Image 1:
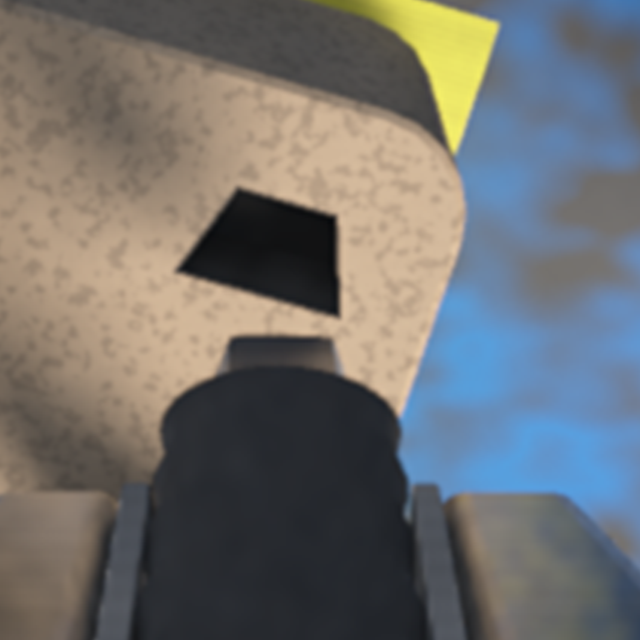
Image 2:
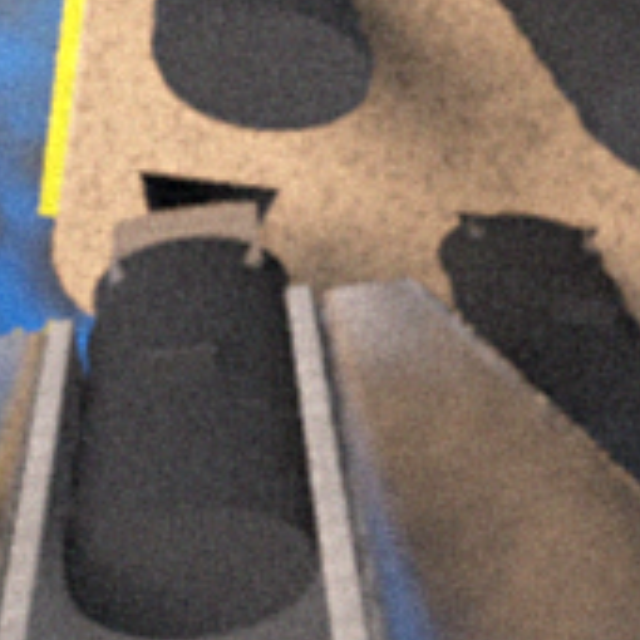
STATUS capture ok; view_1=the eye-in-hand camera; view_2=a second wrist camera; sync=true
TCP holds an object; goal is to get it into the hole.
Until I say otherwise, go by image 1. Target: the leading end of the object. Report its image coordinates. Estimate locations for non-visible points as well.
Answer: (280, 363)
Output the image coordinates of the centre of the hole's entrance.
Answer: (272, 248)
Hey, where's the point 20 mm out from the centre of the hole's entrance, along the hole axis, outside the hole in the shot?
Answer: (271, 364)
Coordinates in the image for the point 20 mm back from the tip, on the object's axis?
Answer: (280, 511)
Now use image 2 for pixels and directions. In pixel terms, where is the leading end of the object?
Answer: (190, 232)
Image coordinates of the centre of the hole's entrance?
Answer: (204, 219)
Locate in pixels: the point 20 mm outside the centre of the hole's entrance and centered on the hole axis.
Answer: (206, 331)
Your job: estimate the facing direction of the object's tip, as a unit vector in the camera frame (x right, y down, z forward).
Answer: [0.00, -0.26, 0.97]
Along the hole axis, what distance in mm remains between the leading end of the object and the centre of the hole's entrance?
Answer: 11.0 mm
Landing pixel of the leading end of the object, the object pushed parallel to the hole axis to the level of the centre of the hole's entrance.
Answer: (190, 178)
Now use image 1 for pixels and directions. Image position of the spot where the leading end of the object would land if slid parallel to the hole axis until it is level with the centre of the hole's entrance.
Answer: (280, 300)
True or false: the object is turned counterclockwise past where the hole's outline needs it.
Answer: True
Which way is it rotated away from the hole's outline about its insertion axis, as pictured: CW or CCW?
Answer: CCW
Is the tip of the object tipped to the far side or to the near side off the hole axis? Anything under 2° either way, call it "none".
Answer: none
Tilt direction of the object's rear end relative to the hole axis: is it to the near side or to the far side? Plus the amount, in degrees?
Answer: 0°
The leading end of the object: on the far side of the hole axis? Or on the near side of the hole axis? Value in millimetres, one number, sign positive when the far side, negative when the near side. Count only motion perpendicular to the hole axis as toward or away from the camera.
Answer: +4.0
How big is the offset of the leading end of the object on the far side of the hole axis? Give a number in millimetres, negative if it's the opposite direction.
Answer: +4.0
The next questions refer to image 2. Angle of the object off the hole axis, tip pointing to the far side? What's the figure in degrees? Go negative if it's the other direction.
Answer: 0
